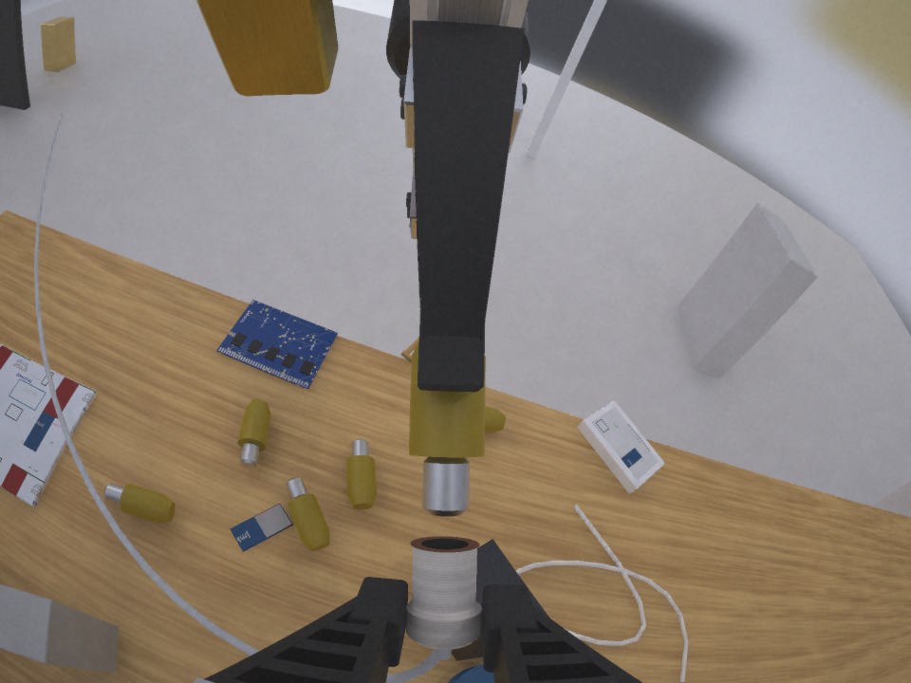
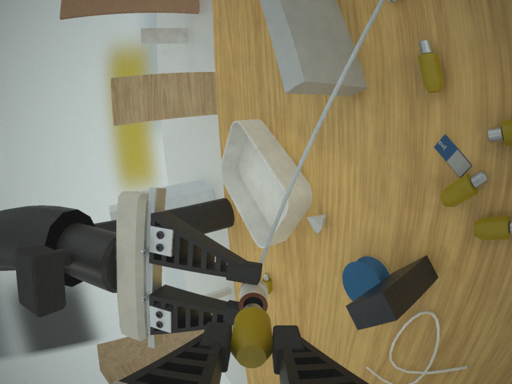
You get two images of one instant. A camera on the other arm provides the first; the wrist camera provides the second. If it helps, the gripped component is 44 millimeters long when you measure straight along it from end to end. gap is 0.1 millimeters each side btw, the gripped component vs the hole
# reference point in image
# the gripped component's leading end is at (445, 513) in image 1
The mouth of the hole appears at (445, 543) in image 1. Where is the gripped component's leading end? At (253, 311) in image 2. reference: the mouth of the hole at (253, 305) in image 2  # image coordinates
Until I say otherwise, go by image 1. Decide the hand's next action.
It's lined up and straight, so slide it straight in.

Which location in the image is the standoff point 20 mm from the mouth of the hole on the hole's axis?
(446, 461)

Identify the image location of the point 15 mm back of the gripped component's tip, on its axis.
(446, 451)

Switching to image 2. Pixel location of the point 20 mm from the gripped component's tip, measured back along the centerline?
(252, 328)

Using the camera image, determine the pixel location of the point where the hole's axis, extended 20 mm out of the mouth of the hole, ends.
(252, 321)

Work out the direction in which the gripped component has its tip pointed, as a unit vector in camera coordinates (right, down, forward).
[0.00, 0.01, 1.00]

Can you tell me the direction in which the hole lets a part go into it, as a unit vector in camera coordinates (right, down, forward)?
[0.00, 0.01, 1.00]

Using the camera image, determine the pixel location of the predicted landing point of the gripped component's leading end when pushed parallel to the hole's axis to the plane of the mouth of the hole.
(253, 305)

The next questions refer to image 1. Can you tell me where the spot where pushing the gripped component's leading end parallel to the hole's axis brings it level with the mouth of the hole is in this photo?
(445, 543)
